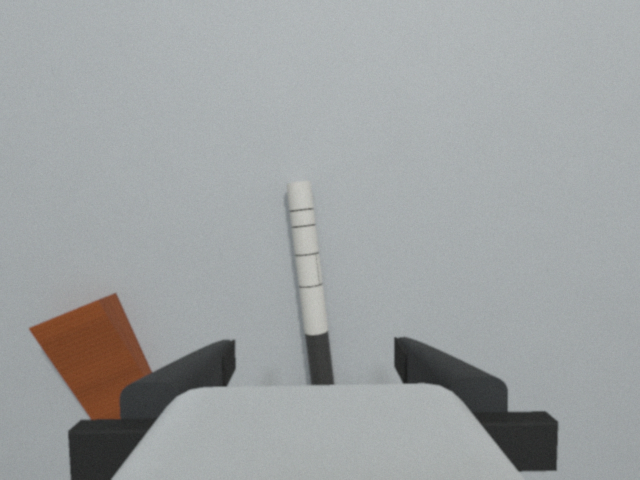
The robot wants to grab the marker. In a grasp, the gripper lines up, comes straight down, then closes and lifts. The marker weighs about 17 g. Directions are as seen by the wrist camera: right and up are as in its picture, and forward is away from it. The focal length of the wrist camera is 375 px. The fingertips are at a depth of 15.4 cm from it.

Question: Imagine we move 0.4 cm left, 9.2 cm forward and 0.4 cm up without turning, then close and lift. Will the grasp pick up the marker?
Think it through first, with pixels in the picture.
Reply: Open fingertips: [261, 305] and [360, 303]
Their height above the table: 1.4 cm
Way in: clear.
The fingers overlap it by 0.2 cm from their tips.
They meet a corner or a slope.
That's too steep for friction to hold.
Answer: No

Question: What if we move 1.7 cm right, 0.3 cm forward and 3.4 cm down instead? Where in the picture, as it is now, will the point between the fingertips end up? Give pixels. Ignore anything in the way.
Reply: [355, 432]

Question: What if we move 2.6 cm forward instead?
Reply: [315, 336]

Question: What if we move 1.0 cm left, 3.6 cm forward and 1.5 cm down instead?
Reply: [295, 361]

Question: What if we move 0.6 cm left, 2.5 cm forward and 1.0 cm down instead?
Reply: [302, 357]

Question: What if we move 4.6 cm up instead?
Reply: [315, 240]

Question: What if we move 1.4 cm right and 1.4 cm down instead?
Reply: [347, 387]
